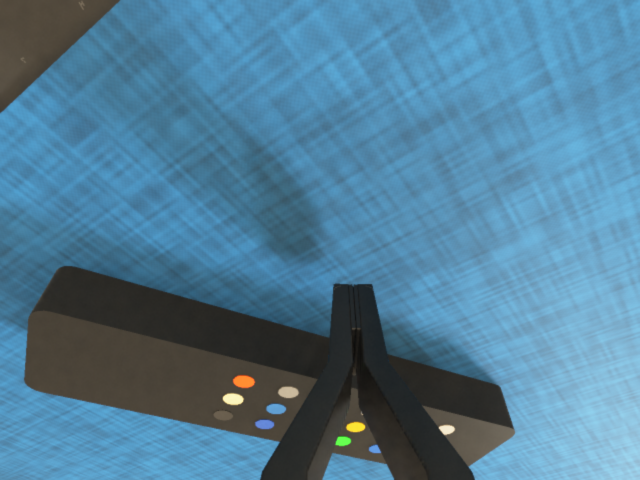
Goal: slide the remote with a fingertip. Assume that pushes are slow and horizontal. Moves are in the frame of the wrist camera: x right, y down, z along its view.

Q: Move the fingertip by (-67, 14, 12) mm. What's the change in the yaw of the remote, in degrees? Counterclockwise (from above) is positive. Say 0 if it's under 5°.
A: 14

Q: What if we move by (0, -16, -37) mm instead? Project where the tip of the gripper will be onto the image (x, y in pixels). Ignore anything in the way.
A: (361, 260)
